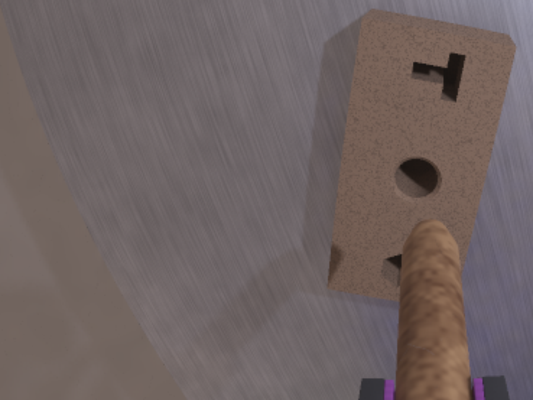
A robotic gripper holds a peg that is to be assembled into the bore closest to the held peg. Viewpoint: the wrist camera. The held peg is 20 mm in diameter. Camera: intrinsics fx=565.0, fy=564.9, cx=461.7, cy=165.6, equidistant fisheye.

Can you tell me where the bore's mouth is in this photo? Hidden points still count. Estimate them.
(416, 180)

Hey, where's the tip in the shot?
(430, 234)

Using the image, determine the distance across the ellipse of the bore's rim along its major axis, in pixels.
43 px

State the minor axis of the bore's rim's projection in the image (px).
39 px

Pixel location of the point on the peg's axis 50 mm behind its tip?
(431, 325)

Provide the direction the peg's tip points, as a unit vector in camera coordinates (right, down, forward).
[-0.06, -0.44, 0.90]

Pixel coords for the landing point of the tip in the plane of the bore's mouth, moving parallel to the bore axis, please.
(434, 161)

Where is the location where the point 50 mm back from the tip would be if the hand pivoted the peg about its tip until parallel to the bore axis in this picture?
(425, 318)

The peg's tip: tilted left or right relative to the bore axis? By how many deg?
Left, 2 degrees

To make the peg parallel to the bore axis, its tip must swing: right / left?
Right

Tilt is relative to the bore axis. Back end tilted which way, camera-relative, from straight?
Away from the camera.

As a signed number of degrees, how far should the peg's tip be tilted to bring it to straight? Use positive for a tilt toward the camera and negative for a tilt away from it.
-3°

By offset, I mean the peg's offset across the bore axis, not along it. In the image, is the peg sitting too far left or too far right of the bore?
Right

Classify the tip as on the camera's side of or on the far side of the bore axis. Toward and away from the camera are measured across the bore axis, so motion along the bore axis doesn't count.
Camera's side

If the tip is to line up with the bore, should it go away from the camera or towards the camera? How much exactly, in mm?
Away, 10.7 mm
